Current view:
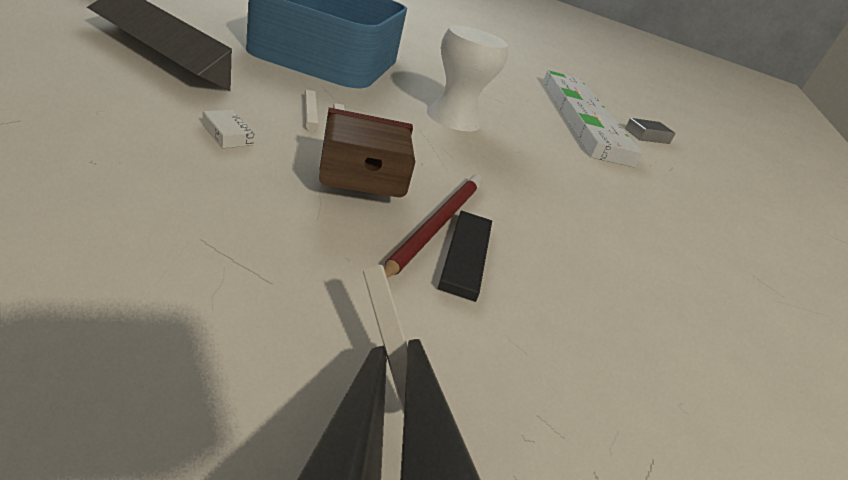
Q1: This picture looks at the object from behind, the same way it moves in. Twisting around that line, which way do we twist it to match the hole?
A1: Clockwise.
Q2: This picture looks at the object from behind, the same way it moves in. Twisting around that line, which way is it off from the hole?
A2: Counterclockwise.
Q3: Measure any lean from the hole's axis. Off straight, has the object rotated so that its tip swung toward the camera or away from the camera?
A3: Toward the camera
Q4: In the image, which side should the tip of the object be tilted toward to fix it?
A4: Right
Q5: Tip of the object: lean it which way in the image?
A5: Right
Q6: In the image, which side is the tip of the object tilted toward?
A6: Left
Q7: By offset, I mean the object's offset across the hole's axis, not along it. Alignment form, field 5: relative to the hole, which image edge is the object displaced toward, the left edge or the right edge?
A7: Left edge
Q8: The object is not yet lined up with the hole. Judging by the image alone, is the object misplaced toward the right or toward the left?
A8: Toward the left
